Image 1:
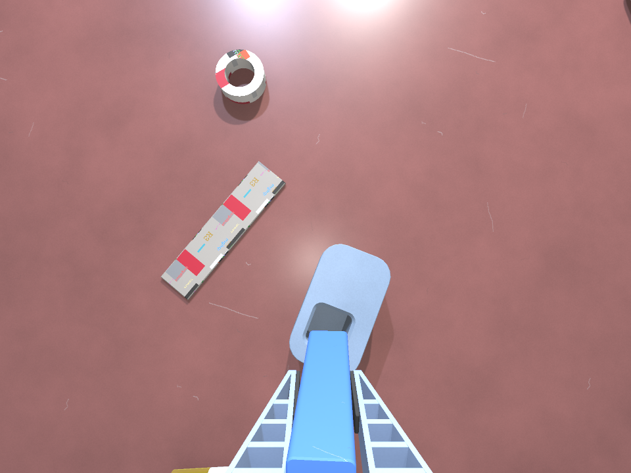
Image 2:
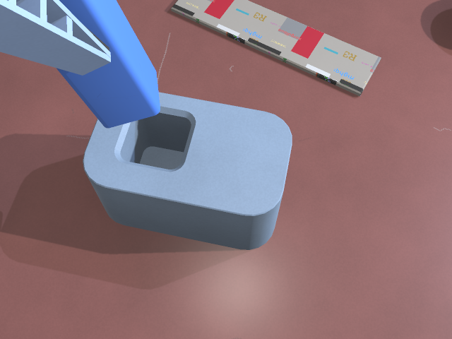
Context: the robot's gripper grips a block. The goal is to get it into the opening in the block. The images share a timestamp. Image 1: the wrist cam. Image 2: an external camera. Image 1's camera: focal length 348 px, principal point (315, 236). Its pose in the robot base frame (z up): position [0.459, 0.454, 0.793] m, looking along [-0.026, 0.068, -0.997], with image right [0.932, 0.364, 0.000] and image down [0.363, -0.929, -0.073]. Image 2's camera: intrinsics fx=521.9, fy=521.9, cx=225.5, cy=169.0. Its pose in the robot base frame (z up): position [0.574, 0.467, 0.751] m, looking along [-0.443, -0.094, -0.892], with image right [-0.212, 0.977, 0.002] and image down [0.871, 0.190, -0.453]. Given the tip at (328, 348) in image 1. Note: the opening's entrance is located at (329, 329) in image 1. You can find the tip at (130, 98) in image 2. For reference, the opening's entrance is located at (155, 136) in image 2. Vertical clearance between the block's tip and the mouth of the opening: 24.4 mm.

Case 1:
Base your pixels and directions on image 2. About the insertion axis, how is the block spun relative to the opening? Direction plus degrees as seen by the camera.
CCW 21°
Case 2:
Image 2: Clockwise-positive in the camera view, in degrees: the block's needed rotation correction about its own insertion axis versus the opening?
21°
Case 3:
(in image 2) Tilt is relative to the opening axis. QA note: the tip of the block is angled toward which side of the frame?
Right
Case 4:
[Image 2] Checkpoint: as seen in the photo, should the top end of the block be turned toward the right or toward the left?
right
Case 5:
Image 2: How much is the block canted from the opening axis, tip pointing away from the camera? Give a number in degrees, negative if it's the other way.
-5
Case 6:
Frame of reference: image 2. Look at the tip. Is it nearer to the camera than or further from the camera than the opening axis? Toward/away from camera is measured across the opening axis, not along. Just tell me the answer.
Further
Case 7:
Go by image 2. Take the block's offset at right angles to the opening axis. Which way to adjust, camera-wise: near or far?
Near.
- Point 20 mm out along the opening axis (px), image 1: (330, 336)
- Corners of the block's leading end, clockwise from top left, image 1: (310, 331), (346, 331), (346, 365), (310, 364)
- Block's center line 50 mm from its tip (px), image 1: (325, 409)
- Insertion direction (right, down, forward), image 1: [0.00, 0.07, 1.00]
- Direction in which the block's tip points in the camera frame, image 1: [0.06, -0.16, 0.99]
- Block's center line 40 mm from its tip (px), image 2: (73, 14)
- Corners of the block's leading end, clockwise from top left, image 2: (103, 84), (155, 69), (159, 113), (105, 128)
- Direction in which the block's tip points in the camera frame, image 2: [0.24, 0.46, 0.86]
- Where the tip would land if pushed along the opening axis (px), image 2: (141, 135)
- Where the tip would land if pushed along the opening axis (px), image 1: (326, 338)
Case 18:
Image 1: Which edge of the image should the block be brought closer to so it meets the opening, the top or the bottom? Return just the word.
top
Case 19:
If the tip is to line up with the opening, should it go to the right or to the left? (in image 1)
Right
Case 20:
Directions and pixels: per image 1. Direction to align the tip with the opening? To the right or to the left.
Right
